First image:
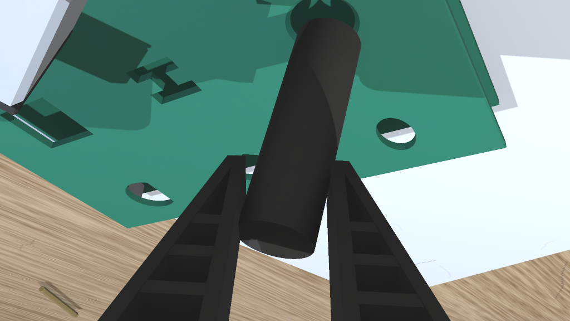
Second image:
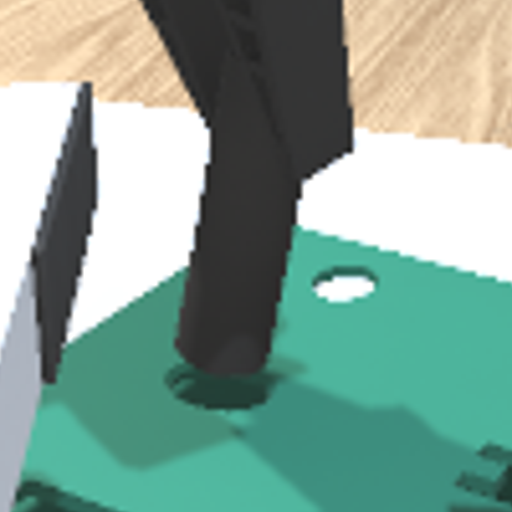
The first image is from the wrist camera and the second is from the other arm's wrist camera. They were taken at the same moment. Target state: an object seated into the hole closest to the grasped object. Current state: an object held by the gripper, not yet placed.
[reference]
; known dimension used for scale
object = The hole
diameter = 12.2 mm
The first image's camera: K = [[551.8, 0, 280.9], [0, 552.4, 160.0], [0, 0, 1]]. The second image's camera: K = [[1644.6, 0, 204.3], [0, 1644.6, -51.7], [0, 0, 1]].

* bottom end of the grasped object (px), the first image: (328, 42)
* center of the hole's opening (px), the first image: (322, 24)
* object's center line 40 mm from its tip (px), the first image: (275, 236)
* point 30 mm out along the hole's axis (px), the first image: (314, 158)
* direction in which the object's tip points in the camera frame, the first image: [0.24, -0.82, 0.52]
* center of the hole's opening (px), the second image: (220, 383)
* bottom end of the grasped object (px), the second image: (221, 348)
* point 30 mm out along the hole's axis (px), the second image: (238, 155)
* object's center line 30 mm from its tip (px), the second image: (262, 135)
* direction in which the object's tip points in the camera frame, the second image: [-0.16, 0.93, 0.34]
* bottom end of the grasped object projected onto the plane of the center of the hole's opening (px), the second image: (219, 377)
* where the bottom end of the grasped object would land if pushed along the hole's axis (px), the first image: (329, 27)

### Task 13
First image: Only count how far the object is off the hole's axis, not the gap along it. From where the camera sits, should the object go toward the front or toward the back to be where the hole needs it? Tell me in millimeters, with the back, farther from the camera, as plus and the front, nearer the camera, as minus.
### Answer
-1 mm

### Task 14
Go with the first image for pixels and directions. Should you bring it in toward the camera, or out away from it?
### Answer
In toward the camera

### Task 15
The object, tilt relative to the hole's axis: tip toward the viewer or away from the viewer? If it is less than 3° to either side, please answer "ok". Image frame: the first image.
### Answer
ok

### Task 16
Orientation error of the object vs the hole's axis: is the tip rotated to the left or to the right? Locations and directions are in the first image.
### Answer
right

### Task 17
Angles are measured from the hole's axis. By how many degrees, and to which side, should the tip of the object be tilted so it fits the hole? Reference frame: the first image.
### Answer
9° to the left

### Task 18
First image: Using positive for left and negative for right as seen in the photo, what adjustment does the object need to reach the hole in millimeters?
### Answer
+1 mm

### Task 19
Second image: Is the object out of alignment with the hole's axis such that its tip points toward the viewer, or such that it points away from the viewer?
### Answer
away

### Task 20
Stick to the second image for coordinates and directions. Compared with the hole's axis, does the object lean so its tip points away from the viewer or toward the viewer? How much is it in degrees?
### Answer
away, 7°

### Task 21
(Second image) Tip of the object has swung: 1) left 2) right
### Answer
1
